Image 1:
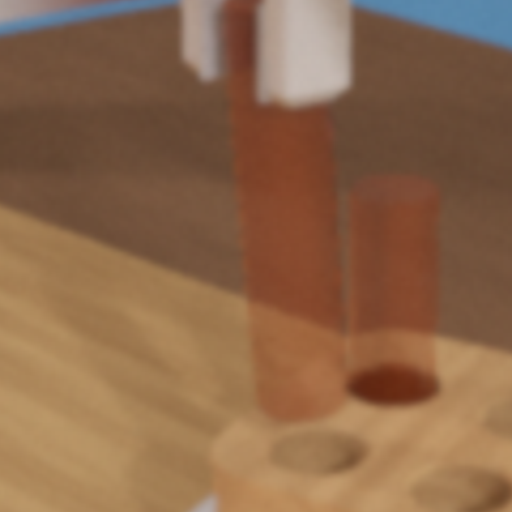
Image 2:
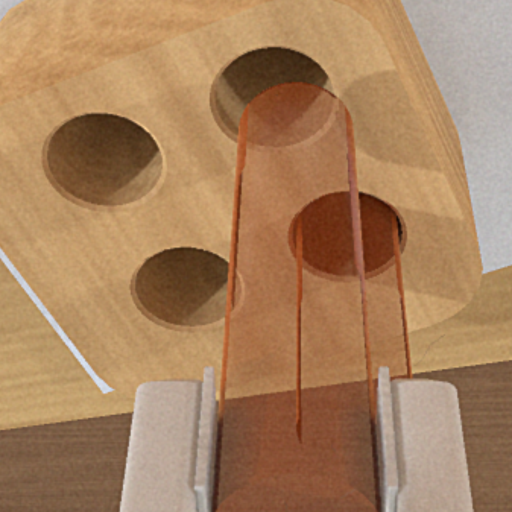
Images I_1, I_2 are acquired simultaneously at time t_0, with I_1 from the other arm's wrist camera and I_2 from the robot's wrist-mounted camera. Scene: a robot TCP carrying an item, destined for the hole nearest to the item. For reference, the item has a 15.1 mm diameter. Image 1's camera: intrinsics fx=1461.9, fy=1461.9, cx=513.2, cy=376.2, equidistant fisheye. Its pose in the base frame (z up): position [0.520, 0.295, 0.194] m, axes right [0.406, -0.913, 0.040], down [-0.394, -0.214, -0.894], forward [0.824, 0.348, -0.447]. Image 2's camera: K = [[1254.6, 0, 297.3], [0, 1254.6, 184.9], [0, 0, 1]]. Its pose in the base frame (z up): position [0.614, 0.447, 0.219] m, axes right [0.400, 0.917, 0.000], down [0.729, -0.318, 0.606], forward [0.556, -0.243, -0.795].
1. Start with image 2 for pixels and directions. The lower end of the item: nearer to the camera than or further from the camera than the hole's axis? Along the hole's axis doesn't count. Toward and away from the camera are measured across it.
Nearer

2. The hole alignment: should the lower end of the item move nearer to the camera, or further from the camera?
Further

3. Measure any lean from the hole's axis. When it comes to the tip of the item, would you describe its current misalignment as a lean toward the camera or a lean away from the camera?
Away

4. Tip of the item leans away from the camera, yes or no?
Yes
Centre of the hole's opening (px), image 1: (318, 448)
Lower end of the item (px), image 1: (303, 402)
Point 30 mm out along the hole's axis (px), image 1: (314, 280)
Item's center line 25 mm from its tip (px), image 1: (291, 263)
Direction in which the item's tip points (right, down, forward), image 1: [0.00, 0.88, 0.48]
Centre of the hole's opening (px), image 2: (274, 101)
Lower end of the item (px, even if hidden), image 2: (296, 128)
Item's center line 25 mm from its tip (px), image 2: (296, 242)
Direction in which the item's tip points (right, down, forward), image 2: [0.00, -0.56, 0.83]
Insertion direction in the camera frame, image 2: [0.00, -0.61, 0.80]
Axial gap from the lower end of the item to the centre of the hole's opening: 7.5 mm
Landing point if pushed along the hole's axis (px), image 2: (296, 97)
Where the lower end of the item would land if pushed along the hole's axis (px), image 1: (304, 442)

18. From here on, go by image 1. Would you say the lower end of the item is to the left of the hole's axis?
Yes

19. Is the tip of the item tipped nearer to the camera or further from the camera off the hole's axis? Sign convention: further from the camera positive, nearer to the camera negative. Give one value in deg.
2

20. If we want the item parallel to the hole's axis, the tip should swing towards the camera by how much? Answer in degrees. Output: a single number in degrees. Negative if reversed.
2
